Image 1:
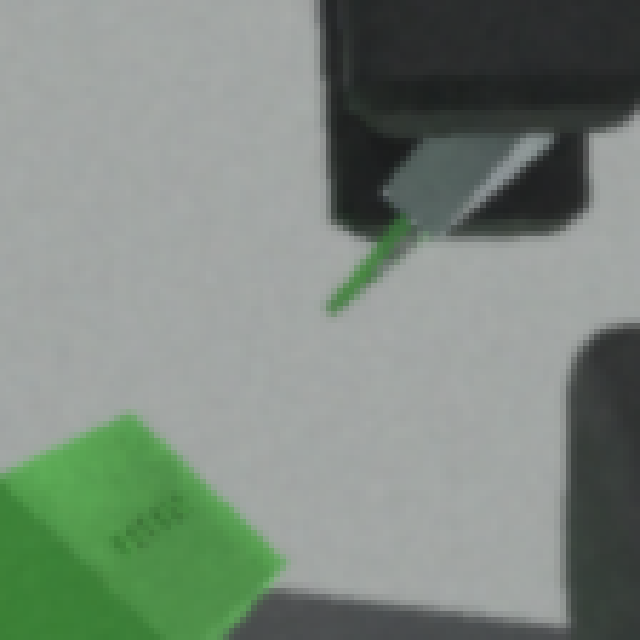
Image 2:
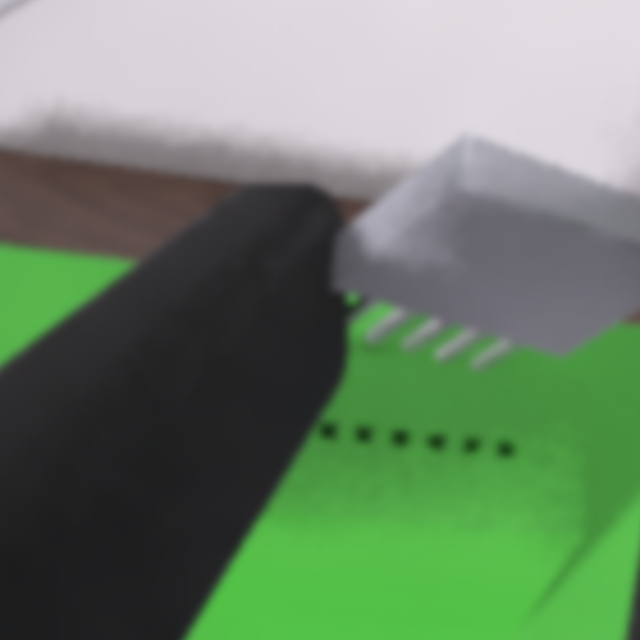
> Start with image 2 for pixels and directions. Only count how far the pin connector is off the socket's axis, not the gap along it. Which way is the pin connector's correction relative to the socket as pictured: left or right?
Right

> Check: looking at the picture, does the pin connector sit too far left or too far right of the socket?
Too far left

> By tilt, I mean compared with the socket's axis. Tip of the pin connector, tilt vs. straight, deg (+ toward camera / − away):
6°

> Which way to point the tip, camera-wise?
Away from the camera.

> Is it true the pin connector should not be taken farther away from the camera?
No

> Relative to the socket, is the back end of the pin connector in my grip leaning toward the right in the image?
Yes
